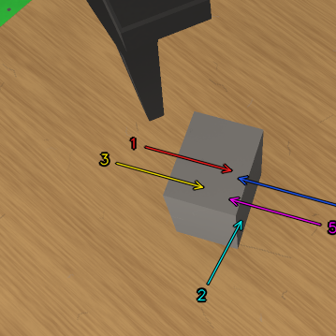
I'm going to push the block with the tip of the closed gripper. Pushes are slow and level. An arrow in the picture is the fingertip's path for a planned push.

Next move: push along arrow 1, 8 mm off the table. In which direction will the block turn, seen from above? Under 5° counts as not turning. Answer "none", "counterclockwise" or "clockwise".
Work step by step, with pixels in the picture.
The push goes from (145, 147) to (230, 170).
In the picture, it goes mostly right.
The center of mass is at (217, 183). Projected to the push's height, it's at (218, 196).
The push's line passes above the center of mass.
Pushing right, above the center of mass, turns it clockwise.
Answer: clockwise
